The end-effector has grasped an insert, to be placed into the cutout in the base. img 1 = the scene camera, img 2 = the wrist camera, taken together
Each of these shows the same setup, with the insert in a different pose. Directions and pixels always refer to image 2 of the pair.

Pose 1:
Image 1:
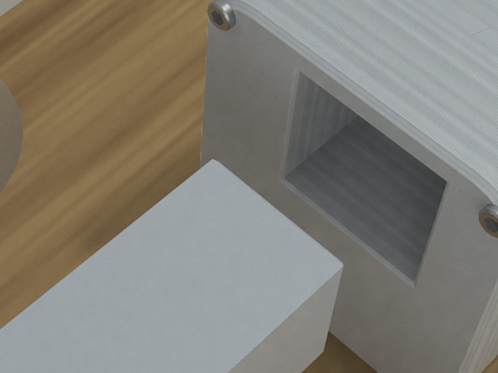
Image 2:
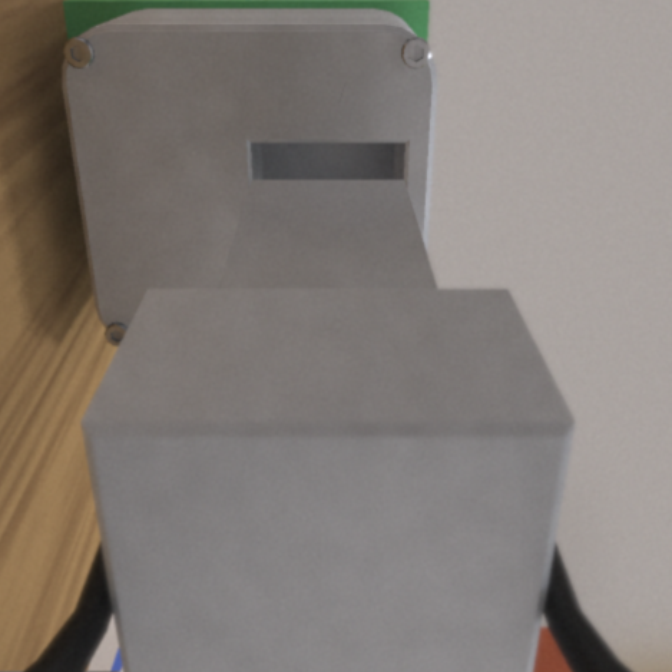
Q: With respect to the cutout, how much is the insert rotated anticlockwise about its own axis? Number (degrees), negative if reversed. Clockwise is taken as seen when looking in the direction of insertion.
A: 0

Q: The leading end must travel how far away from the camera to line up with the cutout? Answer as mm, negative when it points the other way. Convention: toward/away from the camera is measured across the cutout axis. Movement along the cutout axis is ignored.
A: 0

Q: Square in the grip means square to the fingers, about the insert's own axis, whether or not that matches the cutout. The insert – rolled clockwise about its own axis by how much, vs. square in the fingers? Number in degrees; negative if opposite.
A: 0

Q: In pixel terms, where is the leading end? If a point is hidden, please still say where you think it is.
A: (328, 252)

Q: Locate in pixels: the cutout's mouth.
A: (328, 220)

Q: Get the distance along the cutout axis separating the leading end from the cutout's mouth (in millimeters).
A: 24

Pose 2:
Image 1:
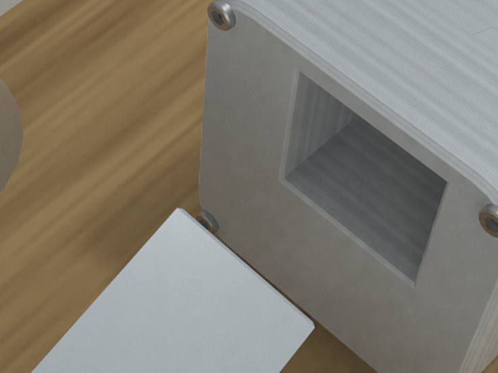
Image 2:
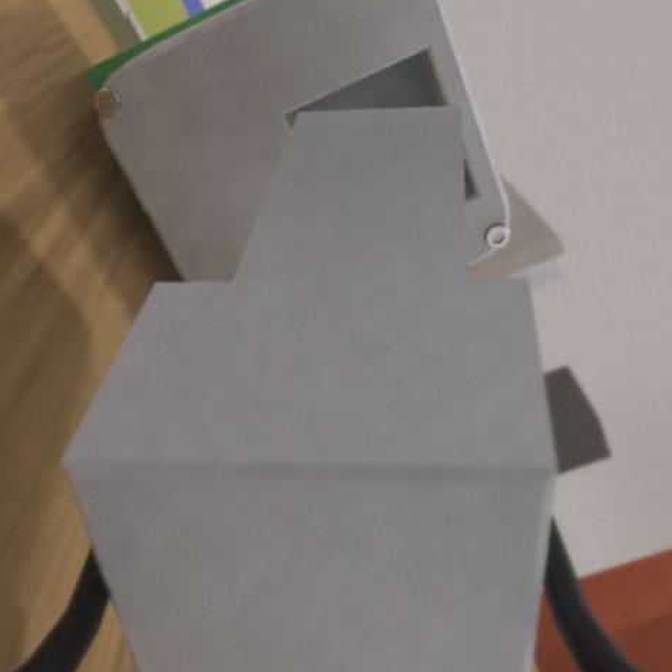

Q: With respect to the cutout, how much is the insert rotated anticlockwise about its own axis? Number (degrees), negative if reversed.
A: -20

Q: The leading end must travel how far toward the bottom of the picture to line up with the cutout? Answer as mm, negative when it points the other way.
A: 1

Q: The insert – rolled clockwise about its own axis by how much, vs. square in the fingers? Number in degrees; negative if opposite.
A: -4

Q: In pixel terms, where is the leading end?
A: (382, 185)

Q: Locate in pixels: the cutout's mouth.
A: (382, 156)

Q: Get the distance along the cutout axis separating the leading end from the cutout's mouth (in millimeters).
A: 34

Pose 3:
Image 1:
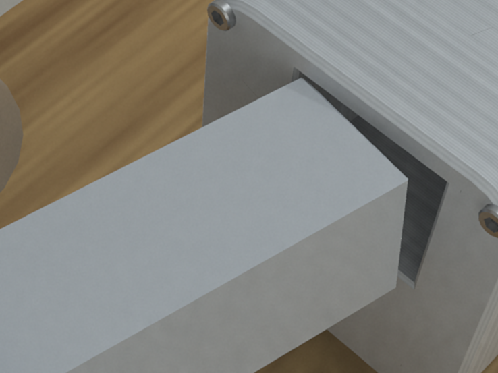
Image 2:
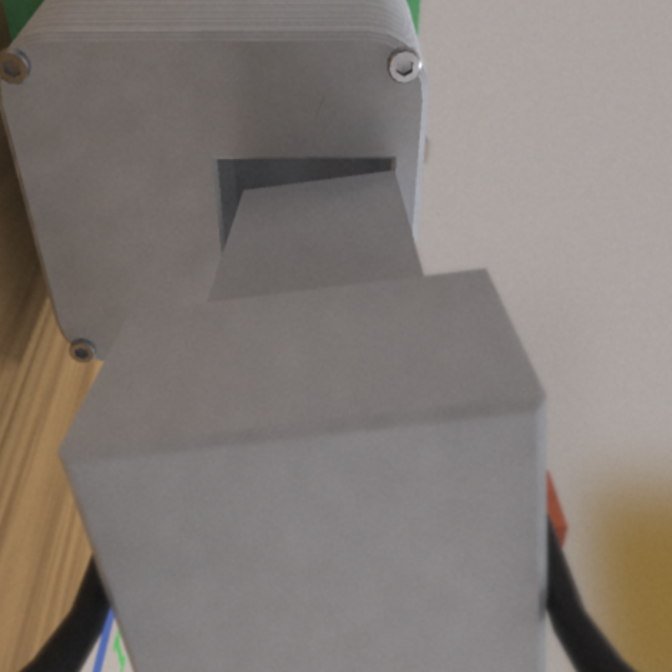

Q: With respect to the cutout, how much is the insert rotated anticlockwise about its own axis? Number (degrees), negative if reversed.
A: 7

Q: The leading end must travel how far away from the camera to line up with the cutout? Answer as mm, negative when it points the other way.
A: -1

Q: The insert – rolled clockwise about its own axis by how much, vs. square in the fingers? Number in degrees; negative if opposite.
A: -7

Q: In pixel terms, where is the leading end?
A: (328, 252)

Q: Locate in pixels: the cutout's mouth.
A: (305, 238)

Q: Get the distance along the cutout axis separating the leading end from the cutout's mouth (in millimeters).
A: 4

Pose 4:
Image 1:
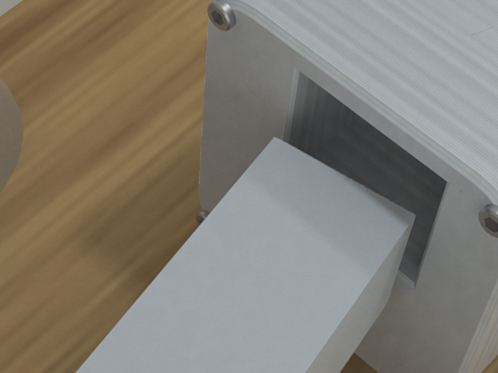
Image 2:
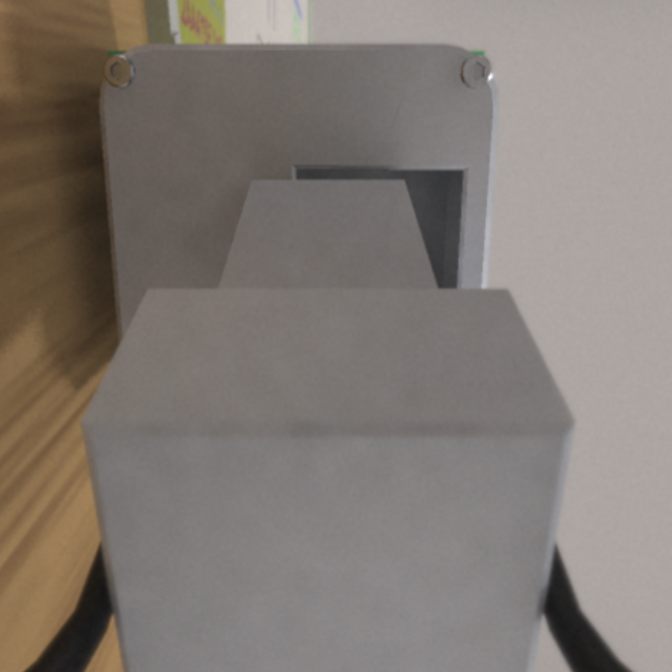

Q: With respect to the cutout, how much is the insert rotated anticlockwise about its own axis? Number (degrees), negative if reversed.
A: 0

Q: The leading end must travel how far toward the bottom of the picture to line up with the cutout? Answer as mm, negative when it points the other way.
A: 1

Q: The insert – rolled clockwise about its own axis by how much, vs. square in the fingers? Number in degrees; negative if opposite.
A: 0

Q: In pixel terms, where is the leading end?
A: (328, 252)

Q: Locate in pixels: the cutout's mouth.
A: (377, 254)

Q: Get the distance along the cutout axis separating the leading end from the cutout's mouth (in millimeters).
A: 3

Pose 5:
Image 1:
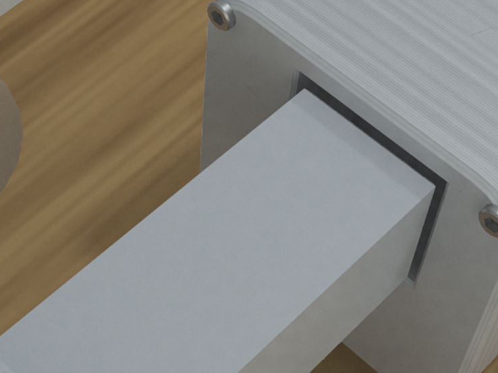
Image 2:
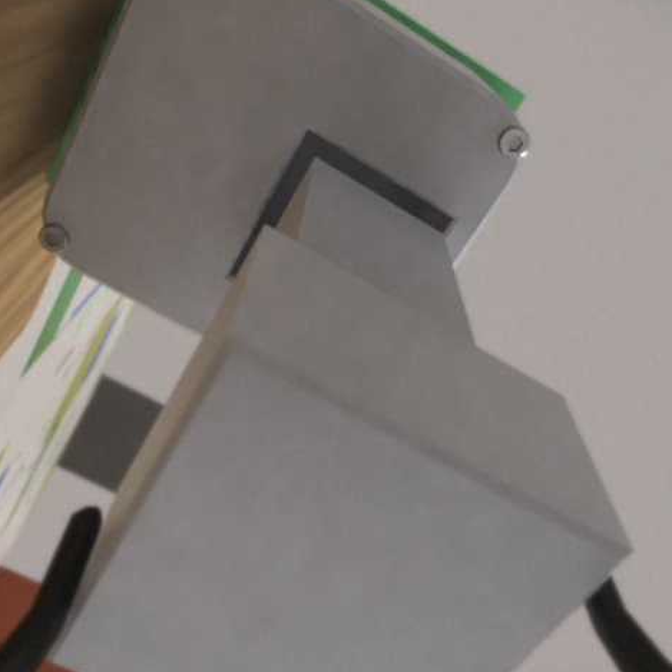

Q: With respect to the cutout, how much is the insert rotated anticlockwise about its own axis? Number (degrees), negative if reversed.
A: 0

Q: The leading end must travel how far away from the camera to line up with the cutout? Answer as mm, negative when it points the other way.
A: -2

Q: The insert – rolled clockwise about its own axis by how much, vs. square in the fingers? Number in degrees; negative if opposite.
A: 30

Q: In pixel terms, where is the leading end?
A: (342, 258)

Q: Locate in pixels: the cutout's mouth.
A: (338, 248)

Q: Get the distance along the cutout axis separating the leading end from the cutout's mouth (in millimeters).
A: 1

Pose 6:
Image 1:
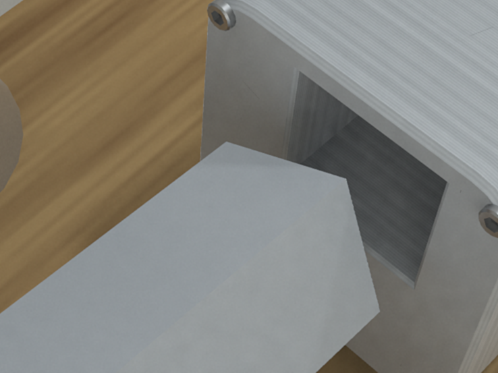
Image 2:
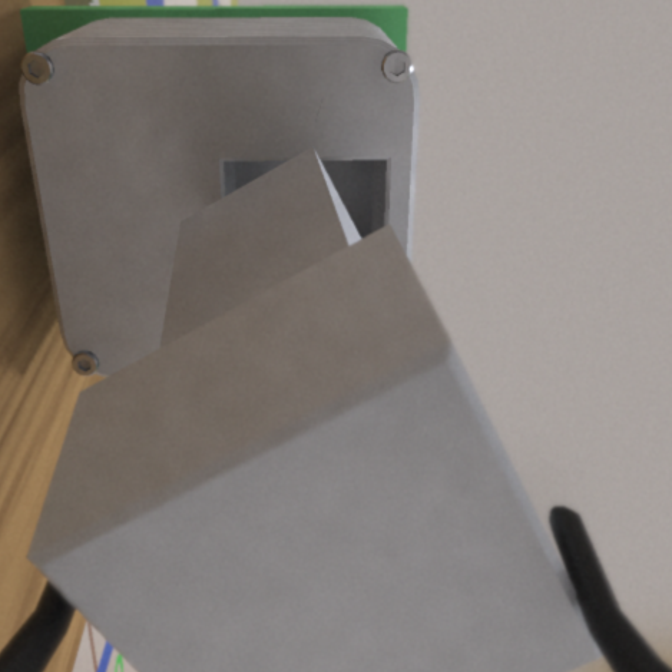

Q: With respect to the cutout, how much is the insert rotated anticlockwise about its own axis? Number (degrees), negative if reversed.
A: 28

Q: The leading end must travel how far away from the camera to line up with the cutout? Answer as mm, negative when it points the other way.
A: 2

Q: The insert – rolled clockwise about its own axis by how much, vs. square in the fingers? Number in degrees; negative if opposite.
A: -28

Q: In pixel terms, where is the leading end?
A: (283, 247)

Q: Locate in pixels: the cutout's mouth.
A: (306, 241)

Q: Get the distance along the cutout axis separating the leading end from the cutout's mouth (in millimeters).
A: 12
